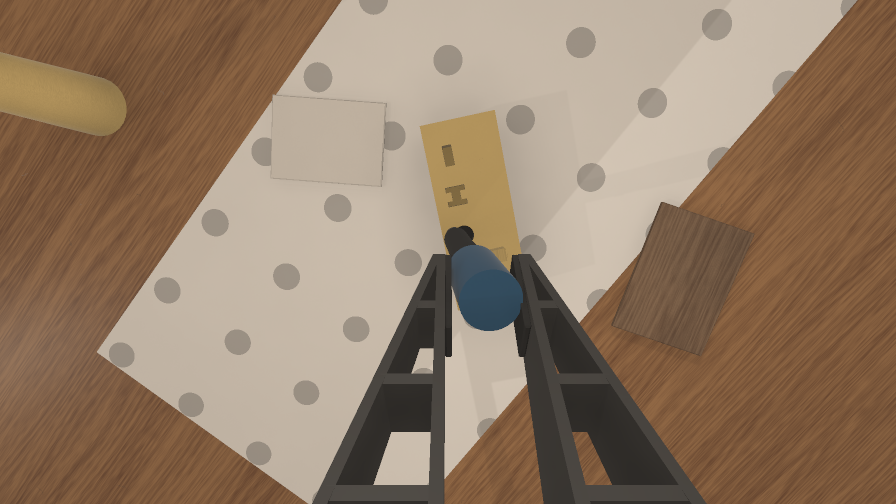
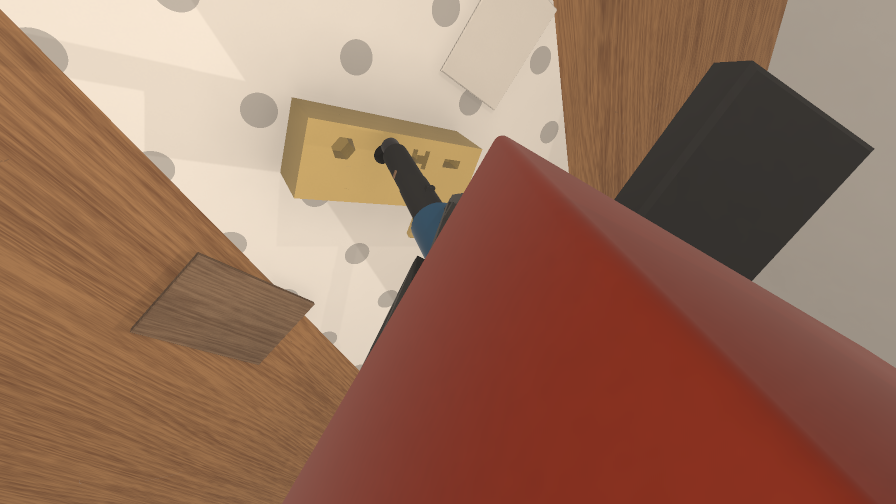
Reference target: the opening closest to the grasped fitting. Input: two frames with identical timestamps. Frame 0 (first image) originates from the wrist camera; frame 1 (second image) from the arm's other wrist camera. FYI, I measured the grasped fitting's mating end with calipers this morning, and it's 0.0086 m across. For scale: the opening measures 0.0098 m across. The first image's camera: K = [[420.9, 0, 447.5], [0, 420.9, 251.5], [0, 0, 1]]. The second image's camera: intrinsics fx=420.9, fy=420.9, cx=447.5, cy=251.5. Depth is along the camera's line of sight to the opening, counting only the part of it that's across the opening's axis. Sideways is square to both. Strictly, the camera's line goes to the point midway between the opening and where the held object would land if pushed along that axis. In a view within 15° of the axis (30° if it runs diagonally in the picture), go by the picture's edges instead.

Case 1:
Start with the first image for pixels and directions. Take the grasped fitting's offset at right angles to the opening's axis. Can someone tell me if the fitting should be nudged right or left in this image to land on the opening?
It should be nudged right.
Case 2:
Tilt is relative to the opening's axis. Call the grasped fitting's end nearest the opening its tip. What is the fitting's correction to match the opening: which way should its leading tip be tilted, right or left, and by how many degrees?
Right, 7 degrees
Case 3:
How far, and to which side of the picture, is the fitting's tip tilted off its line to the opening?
7° to the left
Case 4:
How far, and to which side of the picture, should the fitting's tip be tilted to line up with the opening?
7° to the right
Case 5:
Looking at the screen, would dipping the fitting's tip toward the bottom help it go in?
Yes
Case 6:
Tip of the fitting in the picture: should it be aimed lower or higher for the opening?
lower
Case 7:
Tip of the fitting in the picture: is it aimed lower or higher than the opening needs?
higher
